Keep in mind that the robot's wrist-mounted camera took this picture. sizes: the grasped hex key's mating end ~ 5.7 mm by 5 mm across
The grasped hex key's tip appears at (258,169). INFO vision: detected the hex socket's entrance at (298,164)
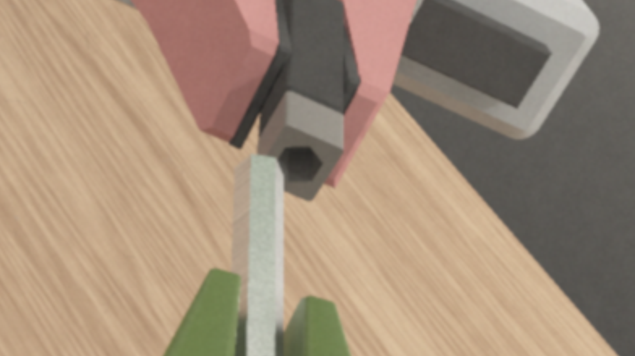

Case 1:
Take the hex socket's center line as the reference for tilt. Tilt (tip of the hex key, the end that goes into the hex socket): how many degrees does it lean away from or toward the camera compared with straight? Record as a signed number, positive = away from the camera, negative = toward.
-8°
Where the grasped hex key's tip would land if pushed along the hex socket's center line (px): (263,107)
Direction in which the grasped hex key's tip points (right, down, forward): [0.02, -0.78, 0.62]
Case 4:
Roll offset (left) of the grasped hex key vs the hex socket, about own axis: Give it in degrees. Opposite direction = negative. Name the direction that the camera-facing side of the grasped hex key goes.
-16
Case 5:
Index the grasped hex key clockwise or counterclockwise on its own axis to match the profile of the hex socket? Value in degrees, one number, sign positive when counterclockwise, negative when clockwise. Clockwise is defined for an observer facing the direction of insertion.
16
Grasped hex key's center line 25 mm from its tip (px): (256,336)
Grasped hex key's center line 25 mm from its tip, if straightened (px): (247,312)
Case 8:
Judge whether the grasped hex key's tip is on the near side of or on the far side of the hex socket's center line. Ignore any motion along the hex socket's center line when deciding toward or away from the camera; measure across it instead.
Near side
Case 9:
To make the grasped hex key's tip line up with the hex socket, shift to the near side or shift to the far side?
Far side
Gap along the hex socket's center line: 13 mm
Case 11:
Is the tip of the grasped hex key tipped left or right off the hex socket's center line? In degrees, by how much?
Left, 2°
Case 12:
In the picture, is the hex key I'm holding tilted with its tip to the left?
Yes
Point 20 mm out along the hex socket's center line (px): (294,264)
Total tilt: 8°
